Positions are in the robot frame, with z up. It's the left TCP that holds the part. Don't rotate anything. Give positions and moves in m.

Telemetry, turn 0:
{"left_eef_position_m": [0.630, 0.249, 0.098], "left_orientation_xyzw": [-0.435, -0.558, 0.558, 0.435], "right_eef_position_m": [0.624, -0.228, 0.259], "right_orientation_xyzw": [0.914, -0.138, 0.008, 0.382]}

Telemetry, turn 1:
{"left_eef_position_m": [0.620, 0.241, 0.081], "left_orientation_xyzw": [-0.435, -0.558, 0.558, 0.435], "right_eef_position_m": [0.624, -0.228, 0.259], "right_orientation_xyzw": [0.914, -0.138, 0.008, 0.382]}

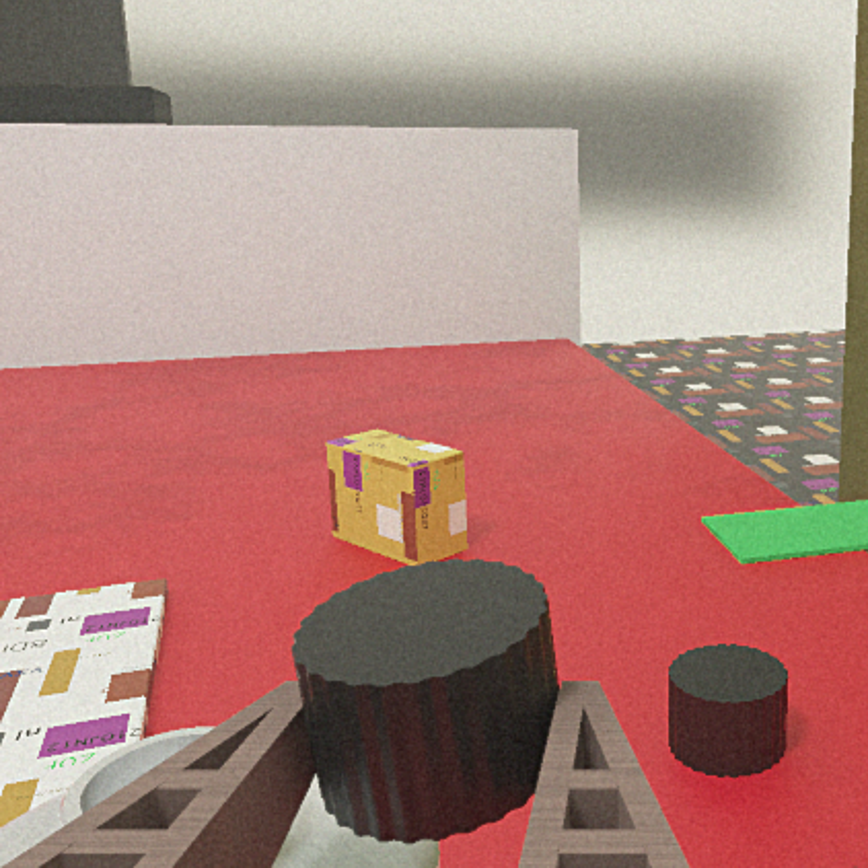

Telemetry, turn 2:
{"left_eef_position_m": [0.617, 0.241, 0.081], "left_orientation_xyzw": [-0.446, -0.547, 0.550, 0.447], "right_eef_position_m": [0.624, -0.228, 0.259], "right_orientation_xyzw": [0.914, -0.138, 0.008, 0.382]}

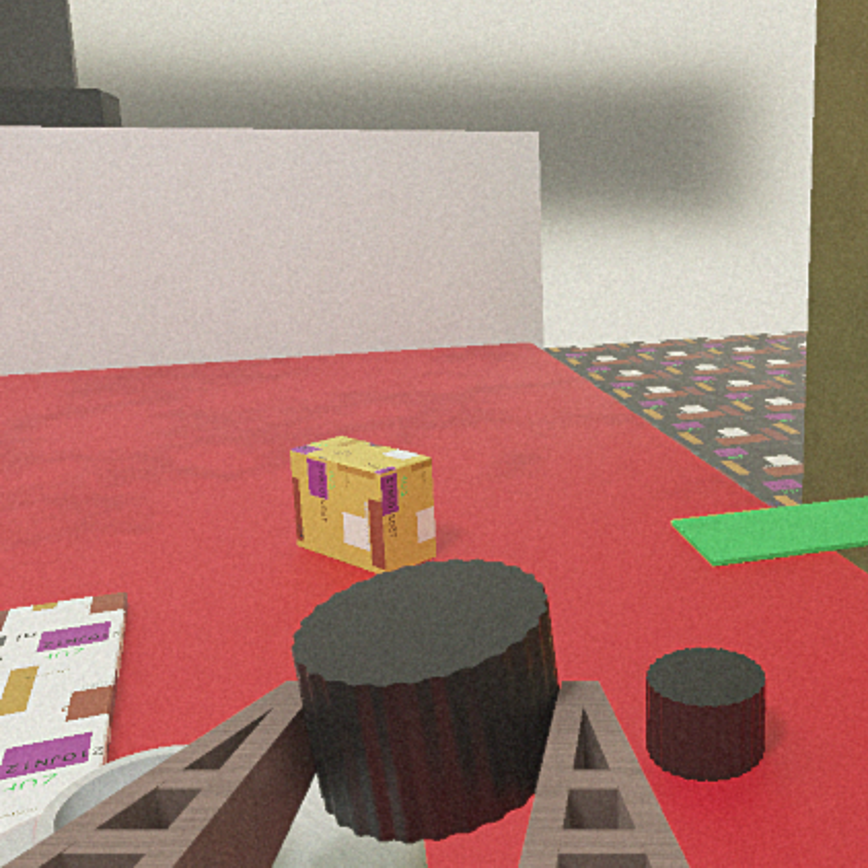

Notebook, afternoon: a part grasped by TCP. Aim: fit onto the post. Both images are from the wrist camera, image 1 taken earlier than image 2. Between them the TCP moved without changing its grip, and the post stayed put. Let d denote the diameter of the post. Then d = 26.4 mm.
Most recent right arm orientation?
[0.914, -0.138, 0.008, 0.382]
